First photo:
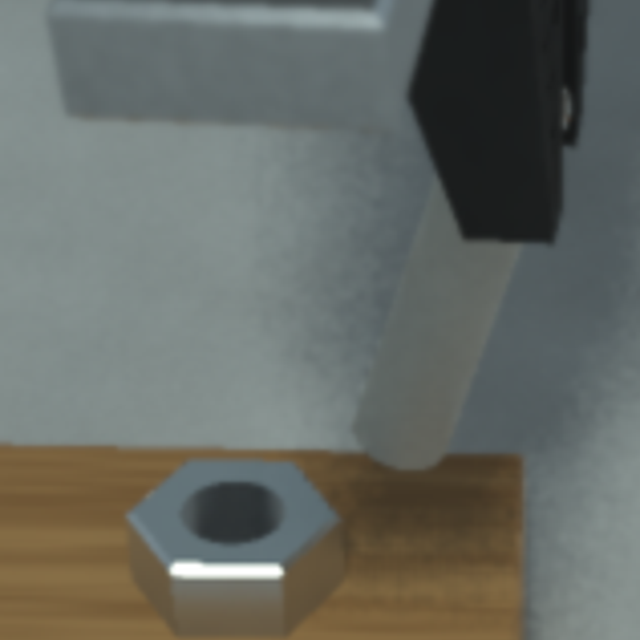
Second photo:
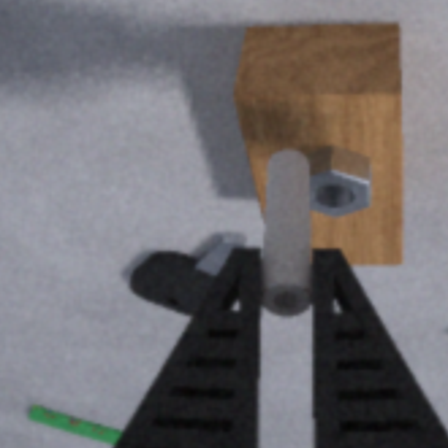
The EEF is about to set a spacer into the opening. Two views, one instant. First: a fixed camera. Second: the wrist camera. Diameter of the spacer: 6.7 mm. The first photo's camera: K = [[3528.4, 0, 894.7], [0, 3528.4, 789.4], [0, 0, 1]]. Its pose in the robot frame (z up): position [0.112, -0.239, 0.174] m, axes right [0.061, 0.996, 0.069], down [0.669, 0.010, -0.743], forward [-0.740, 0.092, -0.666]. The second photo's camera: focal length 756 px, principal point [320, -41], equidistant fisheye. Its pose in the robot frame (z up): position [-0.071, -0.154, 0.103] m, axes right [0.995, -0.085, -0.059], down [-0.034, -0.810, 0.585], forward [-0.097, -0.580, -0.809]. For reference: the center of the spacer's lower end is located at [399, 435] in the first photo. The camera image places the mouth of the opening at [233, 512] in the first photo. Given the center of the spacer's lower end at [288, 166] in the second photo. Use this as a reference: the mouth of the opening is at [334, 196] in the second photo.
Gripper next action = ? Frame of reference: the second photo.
Tilt the spacer's back end 4° left and 17° away from the camera, pivoting on its leading end. Move the spacer 8.1 mm right and 10.0 mm away from the camera. Then push it straight in.

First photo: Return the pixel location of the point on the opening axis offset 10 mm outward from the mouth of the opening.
[225, 392]

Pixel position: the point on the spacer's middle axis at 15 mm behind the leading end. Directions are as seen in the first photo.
[455, 277]

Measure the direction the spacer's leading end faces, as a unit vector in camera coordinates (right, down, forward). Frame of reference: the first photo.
[-0.35, 0.64, 0.69]

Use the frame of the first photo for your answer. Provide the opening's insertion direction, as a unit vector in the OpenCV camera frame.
[-0.07, 0.74, 0.67]

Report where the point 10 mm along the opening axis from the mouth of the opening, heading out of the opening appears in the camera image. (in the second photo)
[331, 243]

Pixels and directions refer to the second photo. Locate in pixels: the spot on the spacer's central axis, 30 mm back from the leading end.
[286, 294]

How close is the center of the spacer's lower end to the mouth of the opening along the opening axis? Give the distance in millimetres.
1.9 mm

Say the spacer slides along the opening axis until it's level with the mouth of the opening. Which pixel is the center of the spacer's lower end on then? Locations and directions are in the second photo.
[289, 157]

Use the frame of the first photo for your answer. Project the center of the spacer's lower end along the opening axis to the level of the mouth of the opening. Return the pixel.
[400, 457]

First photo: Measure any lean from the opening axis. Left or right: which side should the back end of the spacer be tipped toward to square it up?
Left

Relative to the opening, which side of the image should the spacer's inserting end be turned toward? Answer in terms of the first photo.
Right
